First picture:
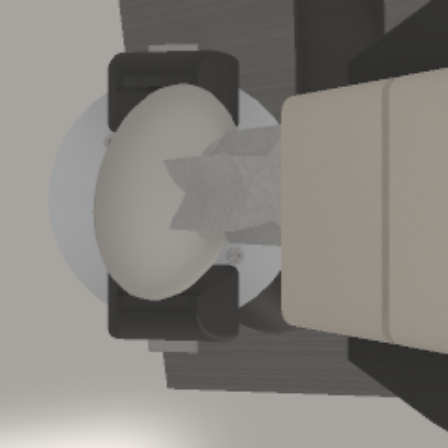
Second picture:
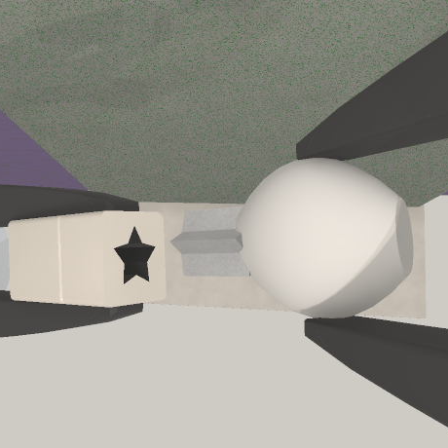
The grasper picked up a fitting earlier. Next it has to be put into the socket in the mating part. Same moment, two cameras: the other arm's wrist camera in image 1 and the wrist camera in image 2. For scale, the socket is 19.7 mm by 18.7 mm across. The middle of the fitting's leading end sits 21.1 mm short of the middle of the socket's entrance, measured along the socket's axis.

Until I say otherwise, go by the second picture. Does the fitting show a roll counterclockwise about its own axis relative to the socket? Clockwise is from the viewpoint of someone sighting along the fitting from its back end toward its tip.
yes
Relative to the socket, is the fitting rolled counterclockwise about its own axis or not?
yes
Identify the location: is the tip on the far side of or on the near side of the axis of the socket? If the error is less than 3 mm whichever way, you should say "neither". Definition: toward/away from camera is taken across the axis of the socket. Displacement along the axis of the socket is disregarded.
neither
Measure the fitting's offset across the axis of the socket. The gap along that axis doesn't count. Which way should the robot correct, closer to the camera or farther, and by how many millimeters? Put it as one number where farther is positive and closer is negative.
-1.6 mm
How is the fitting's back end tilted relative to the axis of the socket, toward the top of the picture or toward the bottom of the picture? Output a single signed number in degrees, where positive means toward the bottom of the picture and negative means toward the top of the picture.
0
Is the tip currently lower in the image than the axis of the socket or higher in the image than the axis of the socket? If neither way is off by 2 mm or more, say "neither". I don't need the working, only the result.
higher
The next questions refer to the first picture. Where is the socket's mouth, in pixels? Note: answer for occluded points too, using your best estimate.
(376, 210)
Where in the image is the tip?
(279, 187)
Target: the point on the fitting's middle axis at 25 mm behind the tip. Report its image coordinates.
(201, 190)
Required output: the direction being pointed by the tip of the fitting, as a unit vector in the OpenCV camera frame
[0.28, 0.00, -0.96]
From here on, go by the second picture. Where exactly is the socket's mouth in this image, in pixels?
(135, 257)
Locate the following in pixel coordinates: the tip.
(190, 244)
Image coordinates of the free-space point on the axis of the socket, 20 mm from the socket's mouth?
(184, 256)
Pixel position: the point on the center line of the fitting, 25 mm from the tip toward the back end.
(264, 241)
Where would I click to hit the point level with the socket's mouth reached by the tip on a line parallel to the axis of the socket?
(138, 246)
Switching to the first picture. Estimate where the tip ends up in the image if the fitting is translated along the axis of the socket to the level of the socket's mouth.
(365, 183)
